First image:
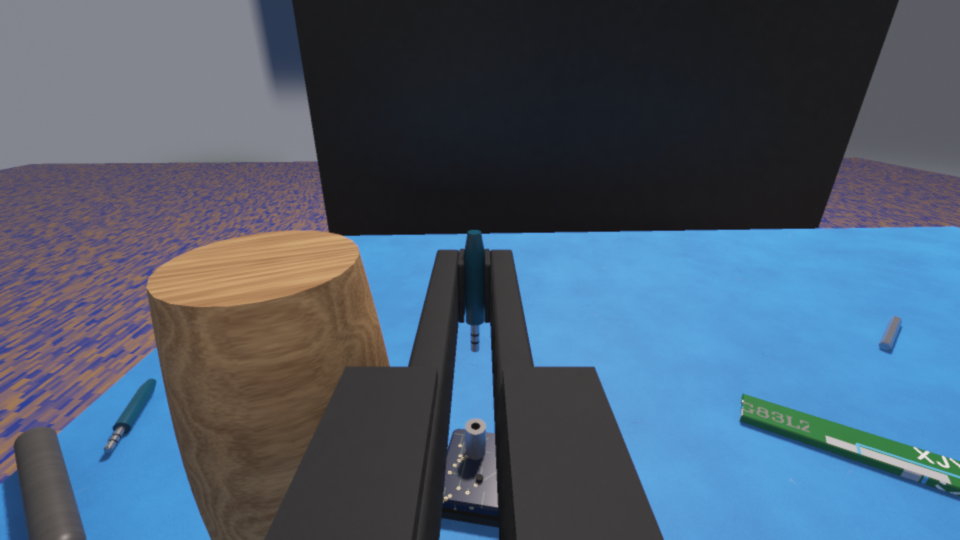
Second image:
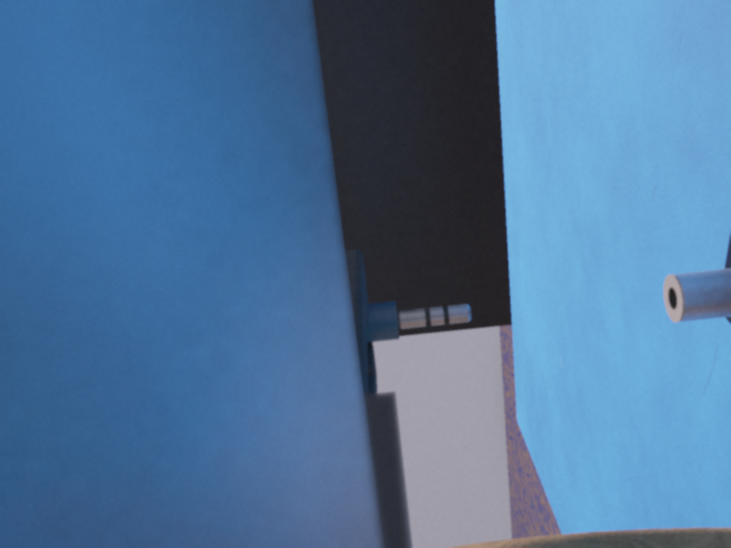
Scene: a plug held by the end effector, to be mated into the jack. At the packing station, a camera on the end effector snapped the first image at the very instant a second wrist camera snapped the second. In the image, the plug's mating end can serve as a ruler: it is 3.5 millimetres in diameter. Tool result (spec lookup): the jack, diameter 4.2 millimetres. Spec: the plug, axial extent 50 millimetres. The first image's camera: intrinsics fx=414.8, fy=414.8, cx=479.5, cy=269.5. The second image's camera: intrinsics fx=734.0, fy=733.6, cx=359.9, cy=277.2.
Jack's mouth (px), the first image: [475, 426]
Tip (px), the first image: [475, 350]
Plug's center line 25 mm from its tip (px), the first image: [474, 295]
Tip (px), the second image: [470, 312]
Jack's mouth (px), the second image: [672, 298]
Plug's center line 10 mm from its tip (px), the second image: [418, 318]
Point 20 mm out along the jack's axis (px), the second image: [564, 309]
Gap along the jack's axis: 37.1 mm
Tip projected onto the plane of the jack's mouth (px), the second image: [666, 292]
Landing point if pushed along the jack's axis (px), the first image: [475, 420]
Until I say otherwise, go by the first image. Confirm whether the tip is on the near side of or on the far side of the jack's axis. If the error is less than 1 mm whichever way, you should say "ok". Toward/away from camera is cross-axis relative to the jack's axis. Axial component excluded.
Far side
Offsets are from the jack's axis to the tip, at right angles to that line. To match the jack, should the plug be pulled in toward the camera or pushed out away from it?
Pulled in
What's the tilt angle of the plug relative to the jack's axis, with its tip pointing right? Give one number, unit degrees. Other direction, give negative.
0.0
